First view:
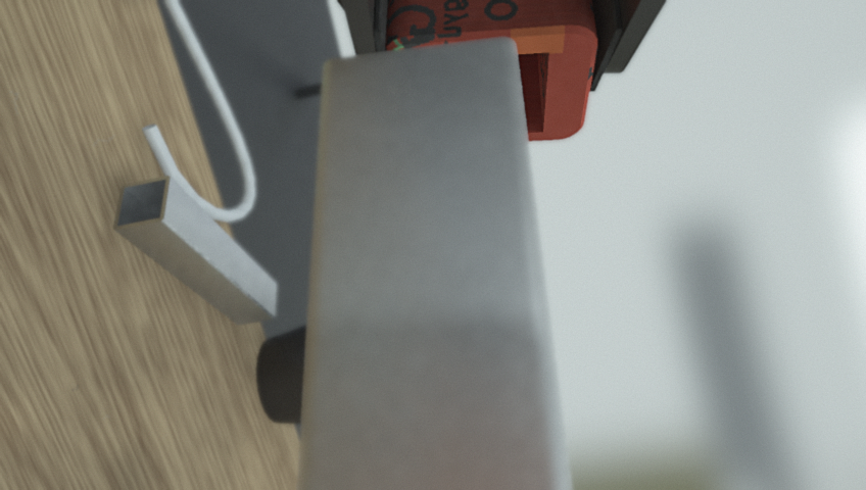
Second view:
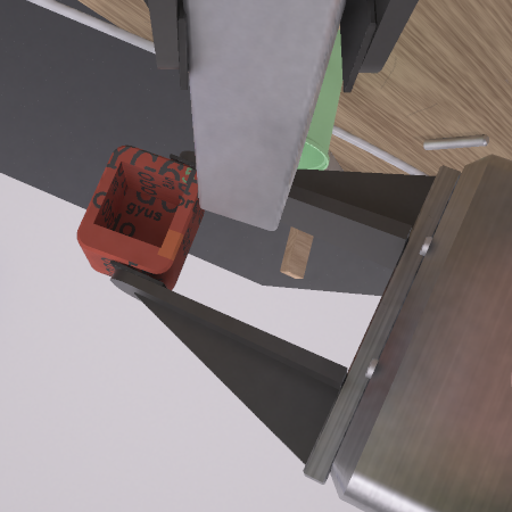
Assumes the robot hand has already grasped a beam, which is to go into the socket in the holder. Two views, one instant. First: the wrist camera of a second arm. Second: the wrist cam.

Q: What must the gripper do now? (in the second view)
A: Tilt the beam's tail end 2.6 deg further from the camera, pivoting on its tip. Shift the beam 28.7 mm to the left and 5.8 mm further from the camera. Then slide it straight in.
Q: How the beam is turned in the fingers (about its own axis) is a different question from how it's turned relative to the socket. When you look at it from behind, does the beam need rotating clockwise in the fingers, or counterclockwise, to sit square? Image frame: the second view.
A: counterclockwise
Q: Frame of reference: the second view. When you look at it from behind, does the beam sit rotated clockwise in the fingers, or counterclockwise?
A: clockwise
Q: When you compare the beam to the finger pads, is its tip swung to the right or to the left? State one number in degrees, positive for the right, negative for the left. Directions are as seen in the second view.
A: 1.6
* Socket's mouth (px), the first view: [486, 99]
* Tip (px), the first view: [429, 111]
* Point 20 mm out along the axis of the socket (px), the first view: [488, 198]
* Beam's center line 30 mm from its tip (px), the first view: [440, 366]
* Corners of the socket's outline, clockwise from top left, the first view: [420, 60], [549, 52], [543, 132], [433, 137]
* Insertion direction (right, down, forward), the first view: [0.02, -0.89, 0.46]
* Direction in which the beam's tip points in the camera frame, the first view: [-0.03, -0.89, 0.46]
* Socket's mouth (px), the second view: [140, 203]
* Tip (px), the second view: [249, 183]
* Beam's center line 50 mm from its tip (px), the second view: [261, 84]
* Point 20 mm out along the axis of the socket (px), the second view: [134, 175]
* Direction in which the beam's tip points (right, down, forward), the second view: [0.01, 0.23, 0.97]
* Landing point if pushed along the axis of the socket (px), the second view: [243, 219]
